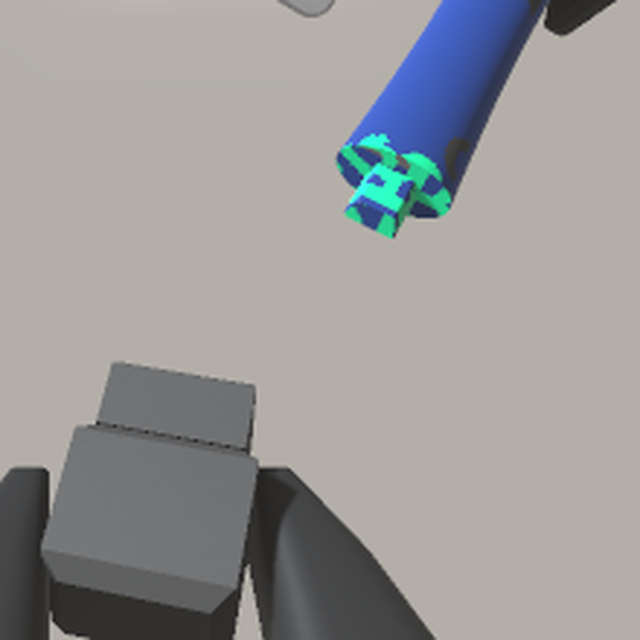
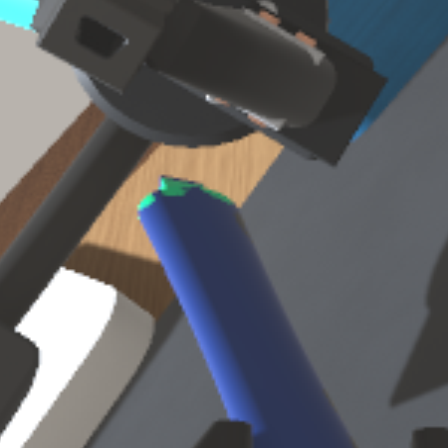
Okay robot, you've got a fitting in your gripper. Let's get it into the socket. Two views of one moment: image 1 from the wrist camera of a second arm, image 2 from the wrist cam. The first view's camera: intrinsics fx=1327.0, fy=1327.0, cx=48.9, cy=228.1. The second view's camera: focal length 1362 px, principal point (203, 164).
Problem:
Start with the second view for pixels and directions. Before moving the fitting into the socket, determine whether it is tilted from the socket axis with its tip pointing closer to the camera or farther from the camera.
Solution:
closer

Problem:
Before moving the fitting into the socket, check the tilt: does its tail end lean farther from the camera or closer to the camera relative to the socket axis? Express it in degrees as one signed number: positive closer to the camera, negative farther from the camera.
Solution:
-2

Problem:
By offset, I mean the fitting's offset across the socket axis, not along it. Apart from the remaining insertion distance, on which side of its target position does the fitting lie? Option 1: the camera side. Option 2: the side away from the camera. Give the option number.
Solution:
2

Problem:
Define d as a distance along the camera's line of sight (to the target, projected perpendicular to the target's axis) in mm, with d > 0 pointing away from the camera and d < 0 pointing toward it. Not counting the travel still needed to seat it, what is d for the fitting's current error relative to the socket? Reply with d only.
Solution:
9.0
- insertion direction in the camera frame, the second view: [0.01, -0.43, 0.90]
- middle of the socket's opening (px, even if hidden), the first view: (183, 403)
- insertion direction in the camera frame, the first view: [-0.25, 0.74, -0.63]
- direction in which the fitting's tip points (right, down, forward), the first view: [-0.50, 0.63, -0.60]
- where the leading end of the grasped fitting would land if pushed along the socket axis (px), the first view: (346, 412)
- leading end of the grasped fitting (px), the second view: (178, 189)
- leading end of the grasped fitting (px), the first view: (372, 218)

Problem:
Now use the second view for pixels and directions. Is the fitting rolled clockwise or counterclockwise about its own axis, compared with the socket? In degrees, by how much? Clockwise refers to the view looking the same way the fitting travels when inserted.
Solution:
counterclockwise, 11°
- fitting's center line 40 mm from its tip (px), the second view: (269, 384)
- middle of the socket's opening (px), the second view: (98, 38)
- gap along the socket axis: 25.5 mm
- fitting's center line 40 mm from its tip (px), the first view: (484, 20)
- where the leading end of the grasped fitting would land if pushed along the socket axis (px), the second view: (183, 110)
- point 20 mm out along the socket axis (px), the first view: (217, 254)

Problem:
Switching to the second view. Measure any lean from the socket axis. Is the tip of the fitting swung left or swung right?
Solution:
It's swung left.

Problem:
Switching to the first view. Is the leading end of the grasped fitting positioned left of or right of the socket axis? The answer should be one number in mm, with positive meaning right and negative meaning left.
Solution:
15.6

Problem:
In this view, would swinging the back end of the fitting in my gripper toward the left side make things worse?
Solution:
No
